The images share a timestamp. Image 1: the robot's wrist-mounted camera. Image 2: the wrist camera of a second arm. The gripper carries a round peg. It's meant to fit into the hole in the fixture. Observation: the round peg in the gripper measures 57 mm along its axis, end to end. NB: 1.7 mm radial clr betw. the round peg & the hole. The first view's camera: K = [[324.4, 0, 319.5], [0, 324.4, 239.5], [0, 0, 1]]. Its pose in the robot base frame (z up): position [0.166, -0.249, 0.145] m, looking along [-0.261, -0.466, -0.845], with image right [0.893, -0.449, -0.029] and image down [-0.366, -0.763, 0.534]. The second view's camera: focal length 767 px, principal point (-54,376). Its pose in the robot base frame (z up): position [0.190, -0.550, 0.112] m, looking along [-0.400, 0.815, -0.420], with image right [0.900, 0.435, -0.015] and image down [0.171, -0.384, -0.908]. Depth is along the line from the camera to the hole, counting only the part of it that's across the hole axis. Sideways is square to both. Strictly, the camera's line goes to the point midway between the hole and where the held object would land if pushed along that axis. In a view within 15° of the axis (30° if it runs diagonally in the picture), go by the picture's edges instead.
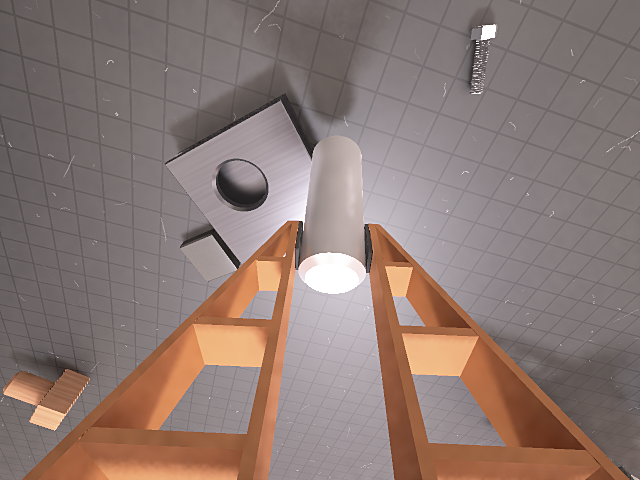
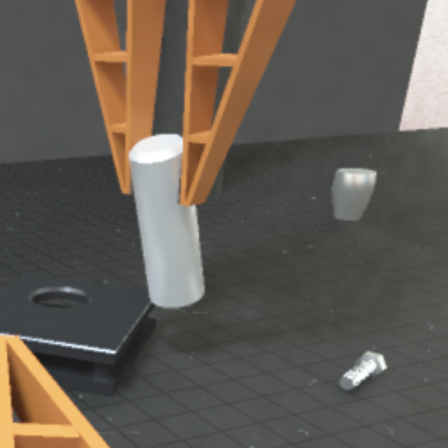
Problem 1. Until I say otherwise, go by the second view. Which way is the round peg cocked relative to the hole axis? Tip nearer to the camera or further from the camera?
further
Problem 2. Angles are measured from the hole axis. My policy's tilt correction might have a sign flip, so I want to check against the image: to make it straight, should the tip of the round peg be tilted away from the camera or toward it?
The tip should be tilted toward the camera.
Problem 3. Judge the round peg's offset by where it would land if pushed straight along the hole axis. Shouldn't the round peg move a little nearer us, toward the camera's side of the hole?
No
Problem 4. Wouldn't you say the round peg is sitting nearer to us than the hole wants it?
Yes
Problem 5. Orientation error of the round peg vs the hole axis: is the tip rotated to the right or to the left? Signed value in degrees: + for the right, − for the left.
12
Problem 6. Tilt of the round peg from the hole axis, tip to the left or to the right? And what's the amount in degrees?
12° right
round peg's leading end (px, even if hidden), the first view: (336,154)
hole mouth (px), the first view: (240,186)
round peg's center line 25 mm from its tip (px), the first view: (335,198)
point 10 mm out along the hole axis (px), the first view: (234,196)
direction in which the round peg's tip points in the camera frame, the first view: [0.06, -0.76, 0.64]
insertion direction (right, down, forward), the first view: [0.03, -0.53, 0.85]
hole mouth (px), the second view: (60,297)
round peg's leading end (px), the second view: (177,298)
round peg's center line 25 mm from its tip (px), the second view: (169,234)
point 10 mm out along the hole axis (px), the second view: (61,271)
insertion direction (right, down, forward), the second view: [0.01, 0.91, 0.42]
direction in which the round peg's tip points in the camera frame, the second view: [0.27, 0.79, 0.54]
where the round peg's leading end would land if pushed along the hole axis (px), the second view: (175,316)
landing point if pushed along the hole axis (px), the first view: (336,148)
